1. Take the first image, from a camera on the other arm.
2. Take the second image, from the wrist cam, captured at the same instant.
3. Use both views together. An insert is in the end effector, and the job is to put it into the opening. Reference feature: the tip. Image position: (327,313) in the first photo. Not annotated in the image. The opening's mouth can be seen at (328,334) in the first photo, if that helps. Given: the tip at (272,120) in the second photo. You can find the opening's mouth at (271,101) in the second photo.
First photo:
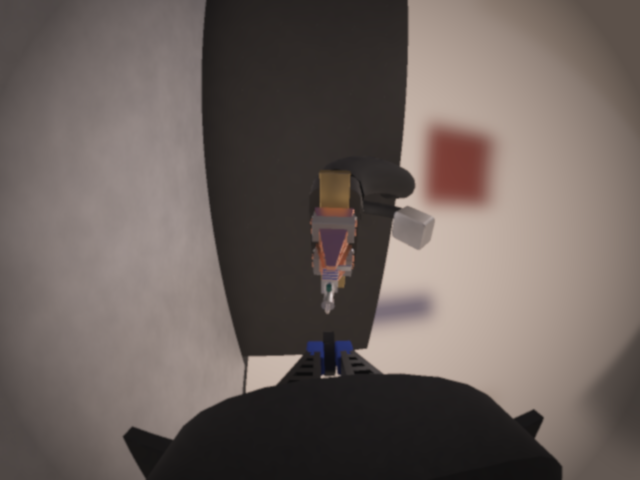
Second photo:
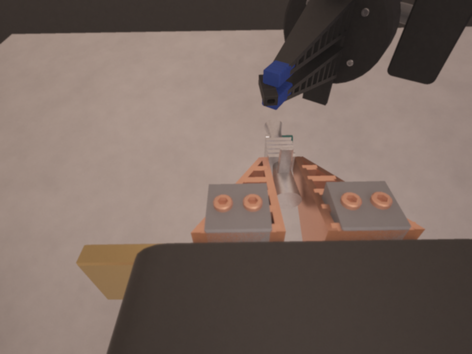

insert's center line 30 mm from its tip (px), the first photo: (330,278)
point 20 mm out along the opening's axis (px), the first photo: (327,305)
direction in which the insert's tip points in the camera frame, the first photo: [-0.09, 0.58, -0.81]
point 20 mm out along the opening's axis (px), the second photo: (277,124)
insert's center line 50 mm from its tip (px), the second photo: (286,194)
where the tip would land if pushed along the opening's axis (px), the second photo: (267,101)
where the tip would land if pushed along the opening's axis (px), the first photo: (328,336)

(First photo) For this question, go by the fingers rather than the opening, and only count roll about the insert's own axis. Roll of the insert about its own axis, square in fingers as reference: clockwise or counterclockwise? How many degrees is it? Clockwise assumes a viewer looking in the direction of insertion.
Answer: Unclear from this view: somewhere between 16° clockwise and 19° counterclockwise. I'd look again from closer, or from another side.

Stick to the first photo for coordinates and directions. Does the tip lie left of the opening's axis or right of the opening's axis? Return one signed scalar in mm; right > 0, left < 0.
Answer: -0.2

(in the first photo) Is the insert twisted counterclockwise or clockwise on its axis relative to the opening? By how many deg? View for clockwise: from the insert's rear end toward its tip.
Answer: Can't tell exactly from this view: somewhere between 25° clockwise and 10° counterclockwise. I'd look again from closer, or from another side.

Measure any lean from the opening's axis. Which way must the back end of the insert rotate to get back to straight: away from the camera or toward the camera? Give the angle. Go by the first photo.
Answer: Toward the camera, 4°

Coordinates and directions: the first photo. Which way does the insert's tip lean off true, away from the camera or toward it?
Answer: Toward

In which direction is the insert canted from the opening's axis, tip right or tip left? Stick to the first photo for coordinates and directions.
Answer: left

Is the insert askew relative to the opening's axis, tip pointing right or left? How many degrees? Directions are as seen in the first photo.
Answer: left, 6°

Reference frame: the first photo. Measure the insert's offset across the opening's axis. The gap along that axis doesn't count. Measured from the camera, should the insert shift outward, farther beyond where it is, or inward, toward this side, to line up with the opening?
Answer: Inward

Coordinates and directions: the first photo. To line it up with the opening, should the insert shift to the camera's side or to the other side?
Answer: the camera's side

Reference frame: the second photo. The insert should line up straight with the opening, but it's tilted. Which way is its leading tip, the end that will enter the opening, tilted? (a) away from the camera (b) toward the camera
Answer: a

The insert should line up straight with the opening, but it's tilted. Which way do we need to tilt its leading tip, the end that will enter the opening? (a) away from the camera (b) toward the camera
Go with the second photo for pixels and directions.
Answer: b
